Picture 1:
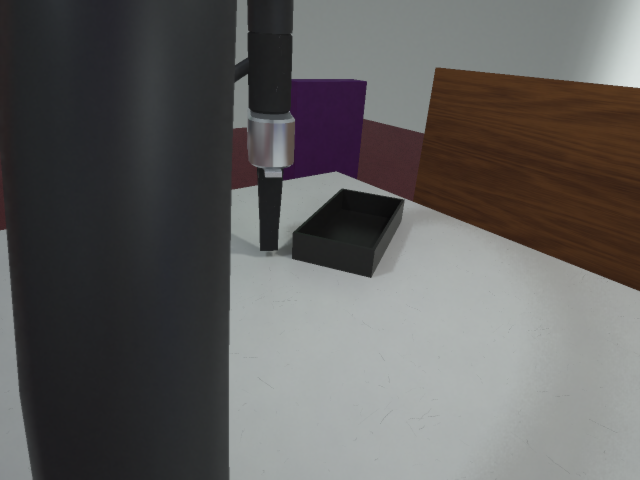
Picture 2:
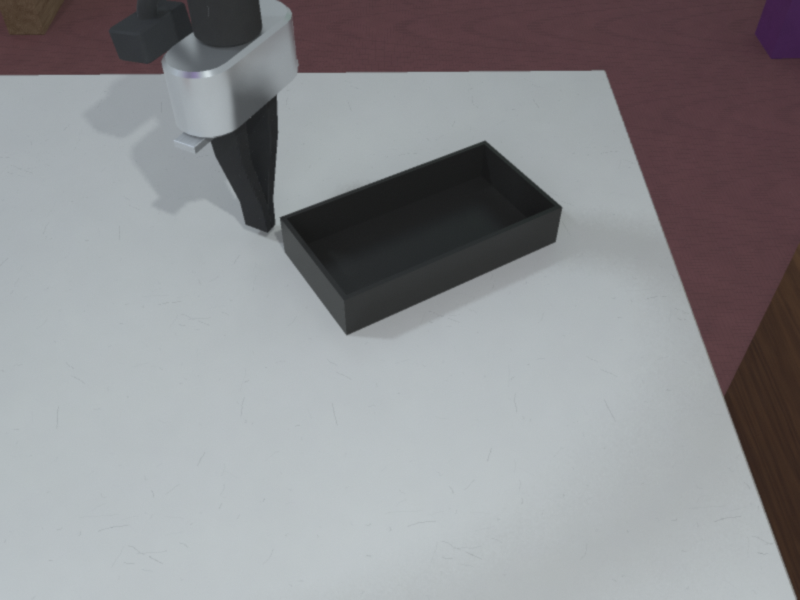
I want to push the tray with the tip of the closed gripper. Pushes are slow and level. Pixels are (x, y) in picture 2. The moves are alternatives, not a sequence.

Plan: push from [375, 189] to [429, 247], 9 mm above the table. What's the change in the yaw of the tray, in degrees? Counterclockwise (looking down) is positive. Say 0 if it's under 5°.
0

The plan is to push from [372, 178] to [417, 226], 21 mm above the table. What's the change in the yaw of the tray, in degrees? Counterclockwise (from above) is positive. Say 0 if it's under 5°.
0

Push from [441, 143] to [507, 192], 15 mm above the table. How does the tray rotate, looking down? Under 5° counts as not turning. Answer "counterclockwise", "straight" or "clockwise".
clockwise
